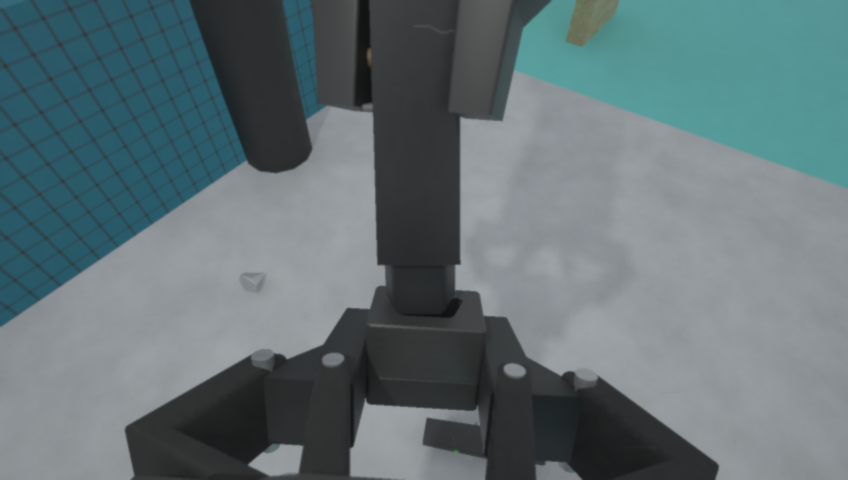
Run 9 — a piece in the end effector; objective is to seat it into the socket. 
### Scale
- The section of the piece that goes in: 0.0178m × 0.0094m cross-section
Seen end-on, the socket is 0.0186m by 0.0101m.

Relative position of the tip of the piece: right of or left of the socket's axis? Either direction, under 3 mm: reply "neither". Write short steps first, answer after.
Leading end at (420, 305), socket at (426, 306)
Gap along the axis ≈ 0.6 mm
Pushed straight in, it lands at (420, 307)
Its miss has a component of 6.8 px left
Scale that way ≈ 3.97 px/mm
Offset = 6.8 / 3.97 = 1.7 mm
Answer: neither

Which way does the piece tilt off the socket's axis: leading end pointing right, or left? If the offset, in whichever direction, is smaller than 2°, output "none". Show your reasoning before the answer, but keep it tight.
Leading end at (420, 305)
50 mm back along its center line: (417, 95)
If it were straight, that would be at (430, 96)
The difference has a component of 13.5 px left
At about 4.8 px/mm, that's 13.5 / 4.8 = 2.8 mm
Its back end leans asin(2.8 / 50) = 3° that way, so its leading end points right
Answer: Right
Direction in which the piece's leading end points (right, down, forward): [0.01, 0.93, 0.37]
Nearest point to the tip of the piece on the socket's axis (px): (427, 304)
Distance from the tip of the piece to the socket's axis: 1.9 mm
